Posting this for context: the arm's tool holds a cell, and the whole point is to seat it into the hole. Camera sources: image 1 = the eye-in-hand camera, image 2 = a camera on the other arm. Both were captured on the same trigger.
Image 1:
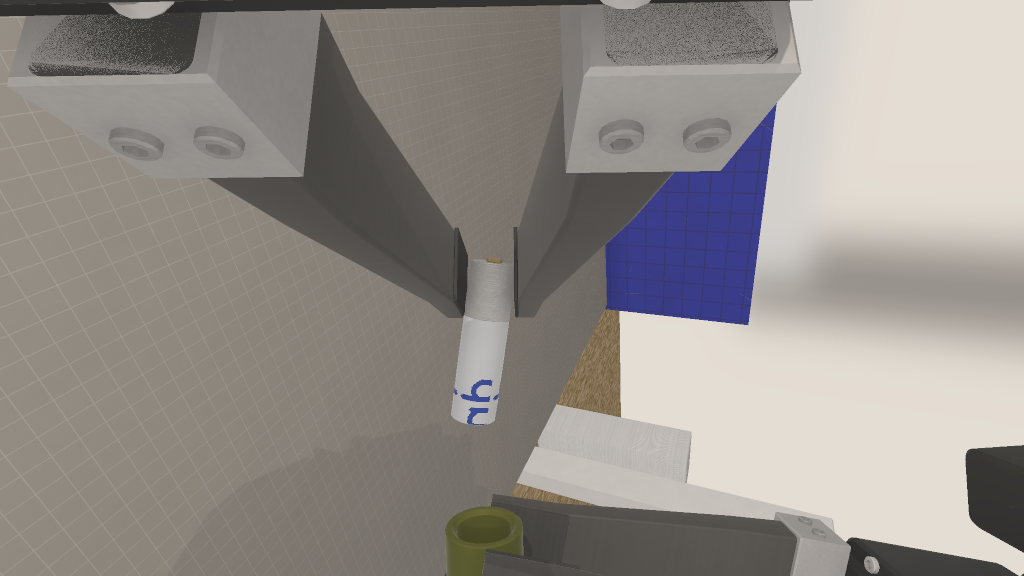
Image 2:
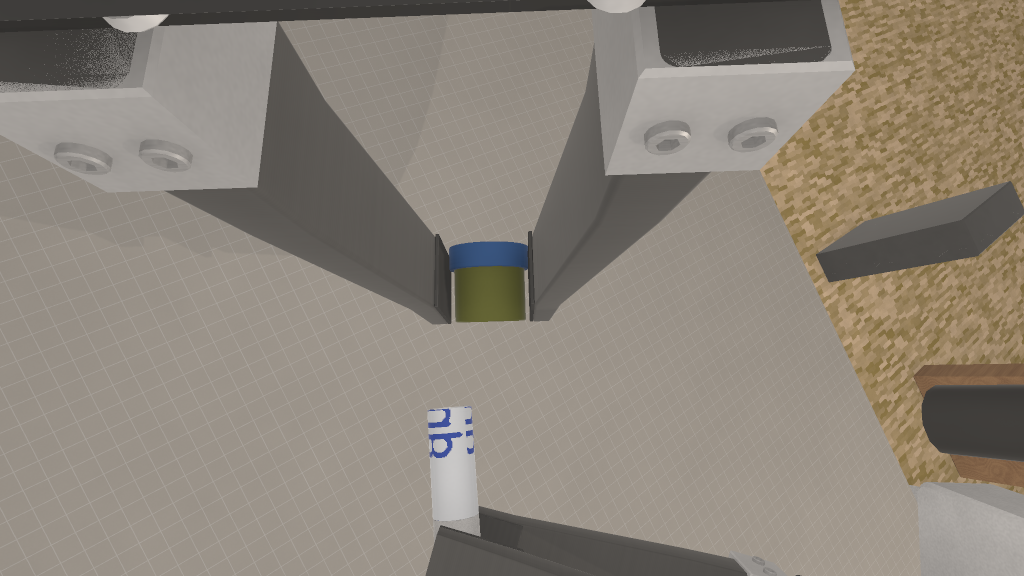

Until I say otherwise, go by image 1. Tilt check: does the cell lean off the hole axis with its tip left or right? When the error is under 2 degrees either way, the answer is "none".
left
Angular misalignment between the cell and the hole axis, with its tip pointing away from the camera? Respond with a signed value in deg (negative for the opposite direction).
4.6
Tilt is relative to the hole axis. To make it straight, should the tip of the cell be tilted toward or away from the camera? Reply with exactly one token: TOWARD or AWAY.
TOWARD
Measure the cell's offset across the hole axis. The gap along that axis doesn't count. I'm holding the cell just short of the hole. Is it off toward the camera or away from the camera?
It's off away from the camera.
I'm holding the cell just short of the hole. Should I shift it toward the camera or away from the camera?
I should shift it toward the camera.
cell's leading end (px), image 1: (473, 416)
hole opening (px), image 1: (484, 525)
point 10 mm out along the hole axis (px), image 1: (483, 491)
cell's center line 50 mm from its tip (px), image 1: (494, 262)
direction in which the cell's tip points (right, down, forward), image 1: [-0.14, 0.98, 0.12]
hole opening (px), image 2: (490, 321)
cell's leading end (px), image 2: (449, 407)
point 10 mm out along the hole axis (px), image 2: (491, 352)
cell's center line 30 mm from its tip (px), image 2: (455, 505)
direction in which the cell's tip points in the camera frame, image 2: [-0.09, -0.97, 0.22]
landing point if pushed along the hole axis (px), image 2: (447, 322)
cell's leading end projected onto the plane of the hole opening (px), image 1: (475, 500)
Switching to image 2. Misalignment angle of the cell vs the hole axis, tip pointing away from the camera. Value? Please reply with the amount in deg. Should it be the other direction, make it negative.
9.5
